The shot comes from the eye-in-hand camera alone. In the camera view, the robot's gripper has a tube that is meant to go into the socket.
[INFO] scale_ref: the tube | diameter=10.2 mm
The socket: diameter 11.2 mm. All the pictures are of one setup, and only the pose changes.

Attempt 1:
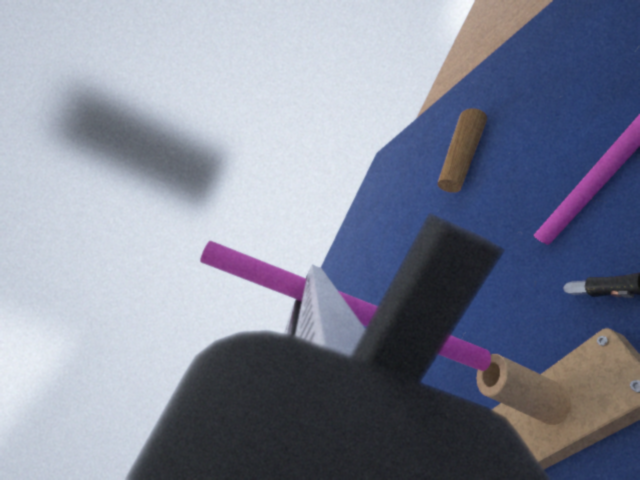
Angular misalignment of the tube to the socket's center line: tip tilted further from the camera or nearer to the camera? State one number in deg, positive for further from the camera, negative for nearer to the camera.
4

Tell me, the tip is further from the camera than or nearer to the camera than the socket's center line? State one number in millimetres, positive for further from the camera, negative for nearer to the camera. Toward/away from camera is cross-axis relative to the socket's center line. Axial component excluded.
4

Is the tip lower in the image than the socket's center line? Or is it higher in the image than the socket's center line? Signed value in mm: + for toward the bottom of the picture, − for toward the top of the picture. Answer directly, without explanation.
-5

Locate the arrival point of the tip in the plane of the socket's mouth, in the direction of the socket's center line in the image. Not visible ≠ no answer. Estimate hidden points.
(488, 362)

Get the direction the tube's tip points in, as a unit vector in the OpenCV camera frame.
[0.92, 0.38, 0.13]

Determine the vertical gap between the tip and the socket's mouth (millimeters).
3 mm

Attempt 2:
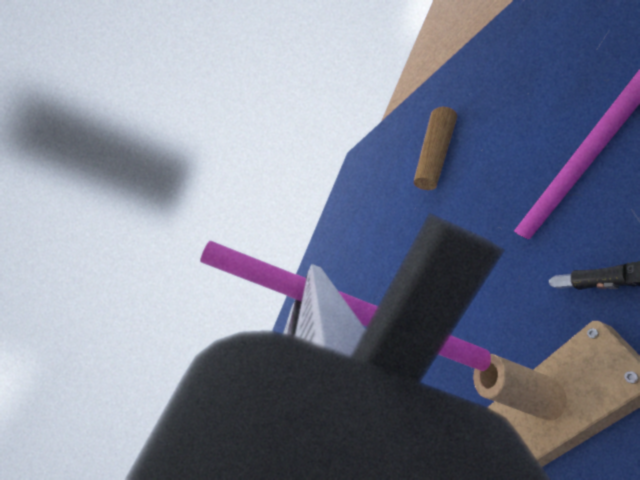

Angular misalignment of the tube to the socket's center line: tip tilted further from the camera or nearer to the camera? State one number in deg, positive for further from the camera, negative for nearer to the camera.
0

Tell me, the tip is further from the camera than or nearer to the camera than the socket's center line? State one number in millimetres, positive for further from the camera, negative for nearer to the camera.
5

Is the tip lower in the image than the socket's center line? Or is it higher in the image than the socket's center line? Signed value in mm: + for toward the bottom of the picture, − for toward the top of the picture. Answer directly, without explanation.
-6

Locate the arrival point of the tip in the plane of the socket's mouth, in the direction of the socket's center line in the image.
(483, 360)

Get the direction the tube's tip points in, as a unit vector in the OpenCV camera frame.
[0.92, 0.38, 0.13]

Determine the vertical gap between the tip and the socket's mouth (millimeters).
0 mm

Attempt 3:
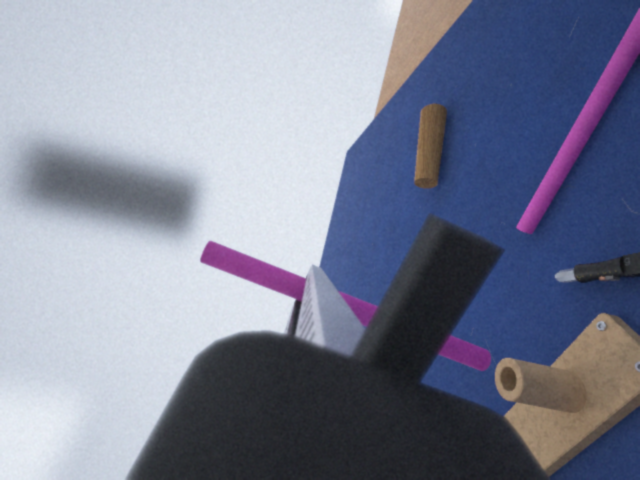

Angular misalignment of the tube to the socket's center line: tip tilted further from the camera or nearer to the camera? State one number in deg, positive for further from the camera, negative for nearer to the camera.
5

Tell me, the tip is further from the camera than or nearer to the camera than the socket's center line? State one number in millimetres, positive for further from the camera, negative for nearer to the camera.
-3

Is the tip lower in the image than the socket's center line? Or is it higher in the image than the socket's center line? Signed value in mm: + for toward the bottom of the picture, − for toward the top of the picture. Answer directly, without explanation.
-6

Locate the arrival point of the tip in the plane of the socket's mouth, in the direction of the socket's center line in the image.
(512, 366)

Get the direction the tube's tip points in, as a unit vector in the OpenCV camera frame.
[0.92, 0.38, 0.13]

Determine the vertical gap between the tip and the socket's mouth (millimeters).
16 mm

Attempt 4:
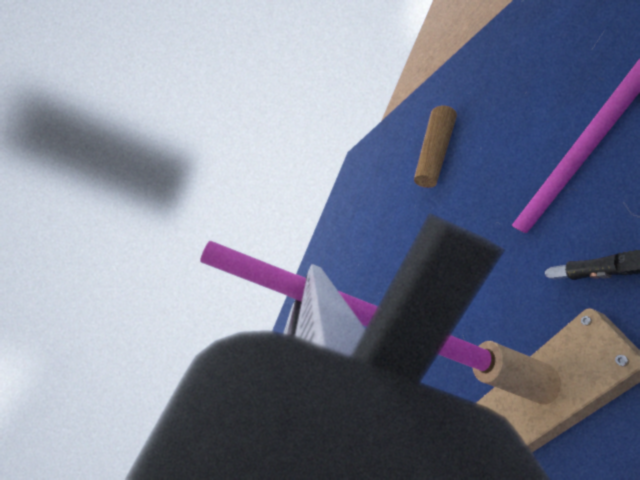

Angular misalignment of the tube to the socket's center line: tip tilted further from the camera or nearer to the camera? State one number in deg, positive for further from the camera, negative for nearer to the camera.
0

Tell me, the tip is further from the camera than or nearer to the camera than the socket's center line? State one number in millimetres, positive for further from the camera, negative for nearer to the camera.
0

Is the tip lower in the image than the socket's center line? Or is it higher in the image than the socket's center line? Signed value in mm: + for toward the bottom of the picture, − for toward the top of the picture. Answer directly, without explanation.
0

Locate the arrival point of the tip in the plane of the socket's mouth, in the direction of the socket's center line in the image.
(485, 361)

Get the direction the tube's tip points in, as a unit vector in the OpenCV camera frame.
[0.92, 0.38, 0.13]

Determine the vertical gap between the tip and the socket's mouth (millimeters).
2 mm
